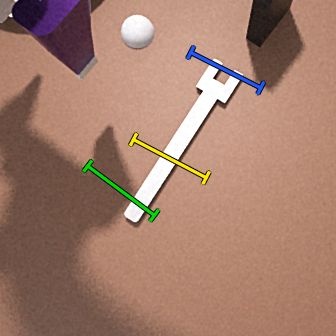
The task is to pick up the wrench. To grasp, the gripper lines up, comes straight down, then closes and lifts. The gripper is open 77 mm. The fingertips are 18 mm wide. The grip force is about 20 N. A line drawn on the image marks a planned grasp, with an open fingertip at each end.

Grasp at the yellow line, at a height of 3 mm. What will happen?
It's held firmly, and lifts cleanly.
